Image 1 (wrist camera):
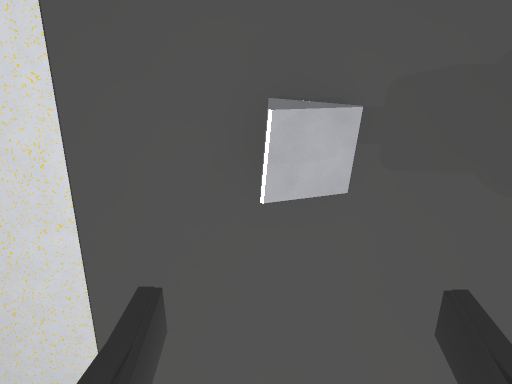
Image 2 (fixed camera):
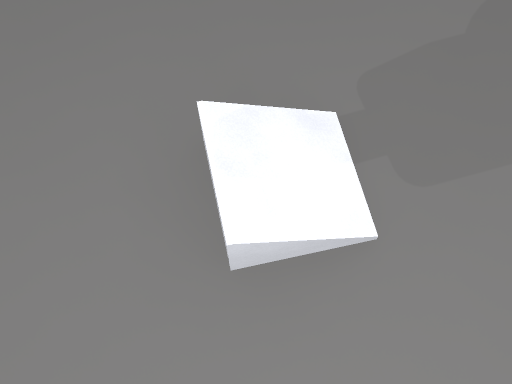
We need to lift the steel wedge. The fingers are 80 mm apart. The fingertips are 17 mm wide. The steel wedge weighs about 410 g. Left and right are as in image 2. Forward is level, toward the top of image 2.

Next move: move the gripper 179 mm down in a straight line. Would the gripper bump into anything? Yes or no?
Yes
